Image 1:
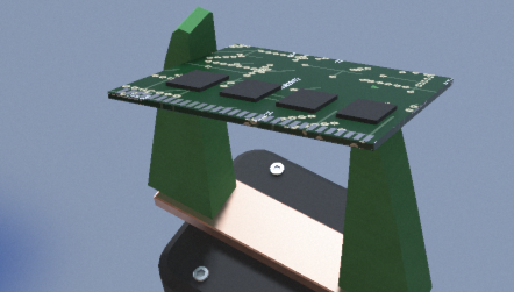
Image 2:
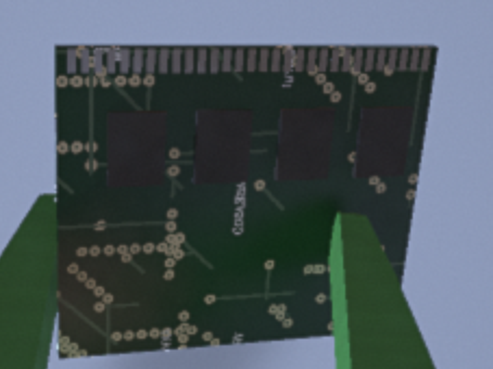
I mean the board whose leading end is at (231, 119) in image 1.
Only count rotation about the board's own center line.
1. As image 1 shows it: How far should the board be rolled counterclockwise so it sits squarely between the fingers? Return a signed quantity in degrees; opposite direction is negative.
-15
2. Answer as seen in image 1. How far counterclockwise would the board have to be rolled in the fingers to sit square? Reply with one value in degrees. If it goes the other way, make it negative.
-15
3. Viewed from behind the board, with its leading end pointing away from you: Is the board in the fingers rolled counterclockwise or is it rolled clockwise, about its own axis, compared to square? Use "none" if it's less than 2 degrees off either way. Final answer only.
clockwise
